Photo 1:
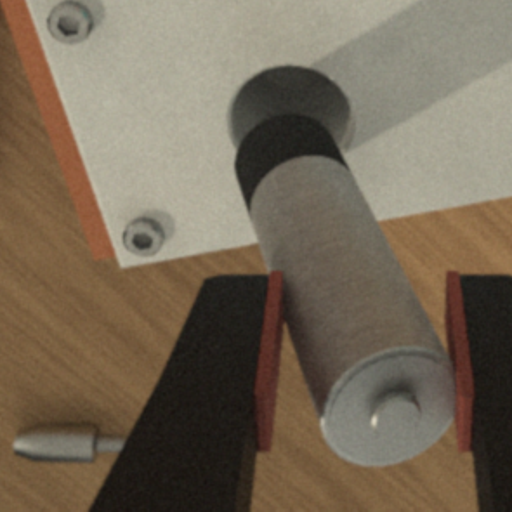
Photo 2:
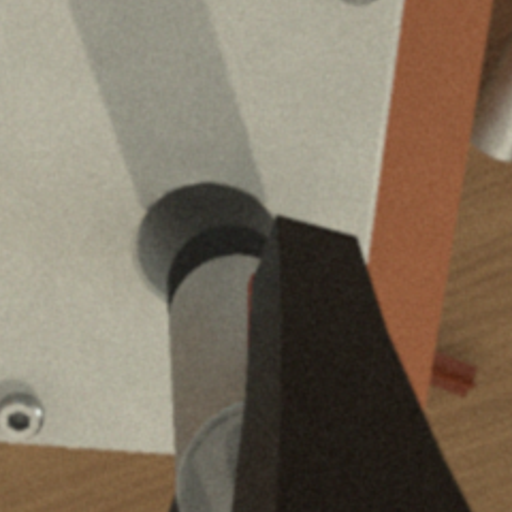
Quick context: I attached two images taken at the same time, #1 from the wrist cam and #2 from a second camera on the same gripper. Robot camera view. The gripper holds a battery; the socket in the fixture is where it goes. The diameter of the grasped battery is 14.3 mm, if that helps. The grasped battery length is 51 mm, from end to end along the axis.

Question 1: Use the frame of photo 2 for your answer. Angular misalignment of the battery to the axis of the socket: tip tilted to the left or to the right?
Left

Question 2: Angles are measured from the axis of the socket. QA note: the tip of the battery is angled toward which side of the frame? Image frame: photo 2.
Left

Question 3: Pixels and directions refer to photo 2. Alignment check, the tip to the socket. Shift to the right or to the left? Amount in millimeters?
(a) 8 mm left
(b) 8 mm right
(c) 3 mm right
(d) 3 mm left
d

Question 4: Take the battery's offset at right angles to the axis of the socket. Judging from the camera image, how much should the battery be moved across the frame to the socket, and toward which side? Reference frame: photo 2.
3 mm toward the left

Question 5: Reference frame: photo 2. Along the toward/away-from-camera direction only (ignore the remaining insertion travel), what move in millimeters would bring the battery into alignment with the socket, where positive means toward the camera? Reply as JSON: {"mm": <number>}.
{"mm": 1}

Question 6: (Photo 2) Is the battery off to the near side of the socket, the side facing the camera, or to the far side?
far

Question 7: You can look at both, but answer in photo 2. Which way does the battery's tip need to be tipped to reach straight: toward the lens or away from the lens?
Toward the lens, by 16°.
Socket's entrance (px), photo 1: (291, 122)
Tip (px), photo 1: (285, 158)
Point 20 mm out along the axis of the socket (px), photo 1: (281, 198)
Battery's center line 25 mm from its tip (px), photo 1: (329, 262)
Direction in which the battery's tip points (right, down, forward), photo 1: [-0.28, -0.35, 0.90]
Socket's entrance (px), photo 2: (208, 249)
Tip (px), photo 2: (228, 284)
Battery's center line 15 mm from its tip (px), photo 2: (237, 329)
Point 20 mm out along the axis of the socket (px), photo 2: (201, 352)
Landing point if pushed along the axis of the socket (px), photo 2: (229, 259)
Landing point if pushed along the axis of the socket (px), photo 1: (287, 139)

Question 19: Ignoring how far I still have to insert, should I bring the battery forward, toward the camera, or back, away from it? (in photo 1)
I should bring it forward.

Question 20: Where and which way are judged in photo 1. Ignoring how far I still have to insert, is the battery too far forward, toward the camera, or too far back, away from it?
It's too far back.
